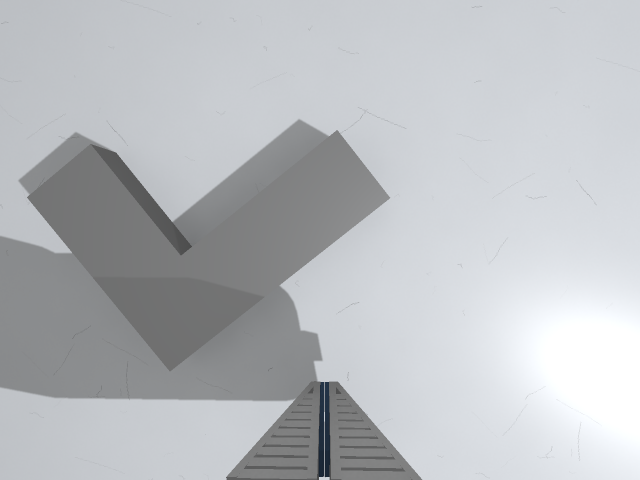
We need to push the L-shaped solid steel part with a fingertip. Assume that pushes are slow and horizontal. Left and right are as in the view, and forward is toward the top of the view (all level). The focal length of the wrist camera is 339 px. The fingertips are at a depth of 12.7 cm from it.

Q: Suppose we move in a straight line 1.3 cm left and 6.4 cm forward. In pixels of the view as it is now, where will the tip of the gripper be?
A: [287, 222]

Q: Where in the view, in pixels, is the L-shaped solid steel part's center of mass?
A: [209, 243]

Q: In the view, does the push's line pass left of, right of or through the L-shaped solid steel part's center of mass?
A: Right of it

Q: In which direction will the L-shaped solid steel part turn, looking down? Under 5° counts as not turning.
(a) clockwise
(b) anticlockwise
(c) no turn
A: b

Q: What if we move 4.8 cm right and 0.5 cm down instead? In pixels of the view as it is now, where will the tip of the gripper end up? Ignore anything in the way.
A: [448, 388]
